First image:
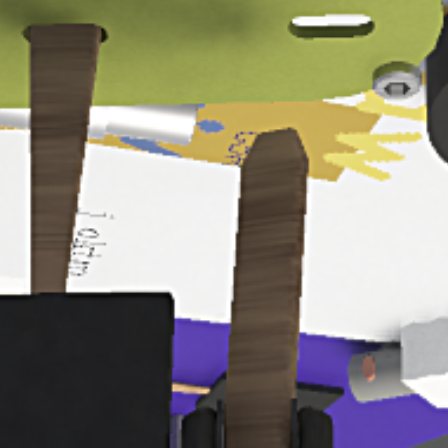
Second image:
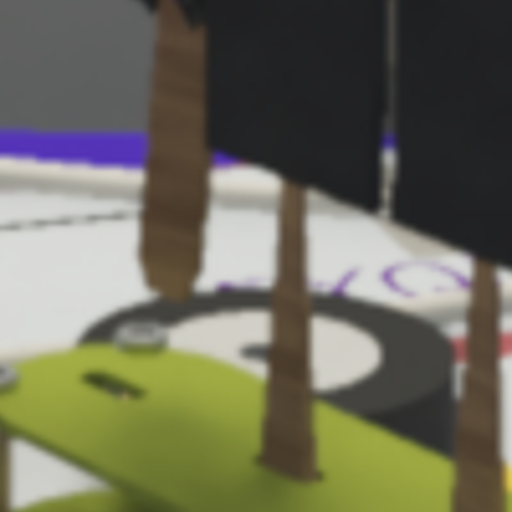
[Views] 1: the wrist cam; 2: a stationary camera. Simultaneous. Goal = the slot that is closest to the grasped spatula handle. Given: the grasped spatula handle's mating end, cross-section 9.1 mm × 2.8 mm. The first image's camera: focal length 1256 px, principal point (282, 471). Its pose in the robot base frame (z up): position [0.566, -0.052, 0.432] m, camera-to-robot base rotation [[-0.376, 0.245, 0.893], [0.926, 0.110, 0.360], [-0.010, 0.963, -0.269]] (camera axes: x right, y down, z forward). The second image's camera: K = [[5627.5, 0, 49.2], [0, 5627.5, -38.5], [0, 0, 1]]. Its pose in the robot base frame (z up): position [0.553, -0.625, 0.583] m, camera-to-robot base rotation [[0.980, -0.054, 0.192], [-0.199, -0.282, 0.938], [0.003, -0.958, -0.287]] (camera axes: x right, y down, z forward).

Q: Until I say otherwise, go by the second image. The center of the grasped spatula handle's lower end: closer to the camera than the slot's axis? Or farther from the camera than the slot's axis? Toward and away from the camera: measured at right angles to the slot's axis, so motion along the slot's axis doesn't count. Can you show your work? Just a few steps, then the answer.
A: The second image: leading end at (167, 295), slot at (113, 385)
The first image: leading end at (276, 133), slot at (331, 26)
Let g be the gap along the axis, d the offset away from the second image's camera, and s the offset to the right in the second image
s ≈ 6.4 mm
In the second image it looks 10.9 mm out along the axis: 0.93 g + 0.36 d = 10.9
In the first image it looks -6.8 mm across the axis (right is positive): 0.8 d - 0.6 s = -6.8
Solving: g = 13.2 mm, d = -3.7 mm
Final answer: Closer
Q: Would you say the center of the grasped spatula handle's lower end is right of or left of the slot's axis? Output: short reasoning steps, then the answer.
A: Leading end at (167, 295), slot at (113, 385)
Gap along the axis ≈ 13.1 mm
Pushed straight in, it lands at (166, 396)
Its miss has a component of 52.8 px right
Scale that way ≈ 8.21 px/mm
Offset = 52.8 / 8.21 = 6.4 mm
Final answer: Right
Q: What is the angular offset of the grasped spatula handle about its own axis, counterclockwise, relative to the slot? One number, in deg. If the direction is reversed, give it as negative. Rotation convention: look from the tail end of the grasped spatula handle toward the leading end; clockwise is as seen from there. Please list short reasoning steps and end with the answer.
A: Across its leading end, its midline runs from (147, 290) to (186, 300)
Matched to the slot, that would run from (153, 288) to (181, 302)
So it's rolled about 23° counterclockwise
Final answer: 23
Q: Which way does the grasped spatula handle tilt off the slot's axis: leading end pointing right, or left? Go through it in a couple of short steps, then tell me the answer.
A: Leading end at (167, 295)
30 mm back along its center line: (188, 60)
If it were straight, that would be at (169, 59)
The difference has a component of 18.9 px right
At about 8.38 px/mm, that's 18.9 / 8.38 = 2.3 mm
Its tail end leans asin(2.3 / 30) = 4° that way, so its leading end points left
Final answer: Left
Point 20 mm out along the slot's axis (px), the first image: (331, 171)
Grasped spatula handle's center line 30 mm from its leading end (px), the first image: (262, 364)
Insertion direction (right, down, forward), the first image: [0.01, -0.96, 0.27]
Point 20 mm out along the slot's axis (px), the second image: (114, 230)
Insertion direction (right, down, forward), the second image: [0.00, 0.96, 0.29]
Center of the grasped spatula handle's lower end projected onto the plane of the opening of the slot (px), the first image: (277, 41)
